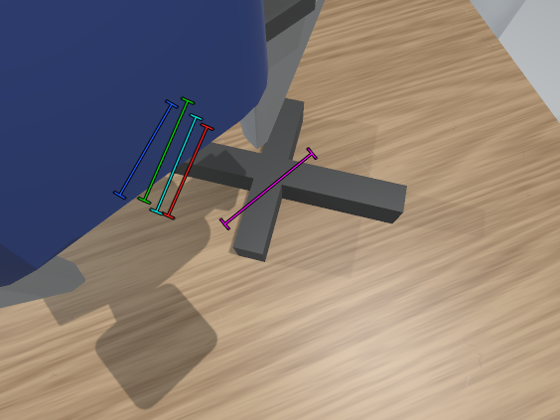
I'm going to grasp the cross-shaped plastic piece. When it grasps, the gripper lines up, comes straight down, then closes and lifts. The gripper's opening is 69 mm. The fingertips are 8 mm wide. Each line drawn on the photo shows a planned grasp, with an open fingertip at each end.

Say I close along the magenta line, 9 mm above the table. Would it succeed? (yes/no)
yes
